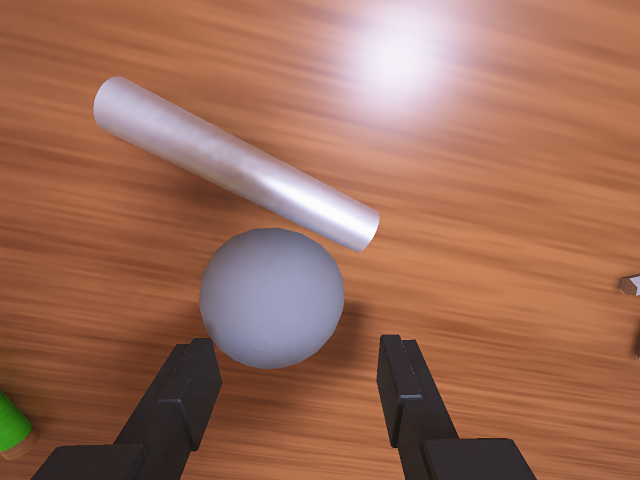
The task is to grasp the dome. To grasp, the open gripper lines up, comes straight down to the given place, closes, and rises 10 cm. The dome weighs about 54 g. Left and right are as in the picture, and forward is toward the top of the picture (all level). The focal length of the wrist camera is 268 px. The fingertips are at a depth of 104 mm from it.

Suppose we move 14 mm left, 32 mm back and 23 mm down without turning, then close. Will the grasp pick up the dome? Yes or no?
No

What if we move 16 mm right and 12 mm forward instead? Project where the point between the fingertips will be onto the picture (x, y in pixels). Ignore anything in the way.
(338, 335)

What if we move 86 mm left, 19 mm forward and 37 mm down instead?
(122, 269)
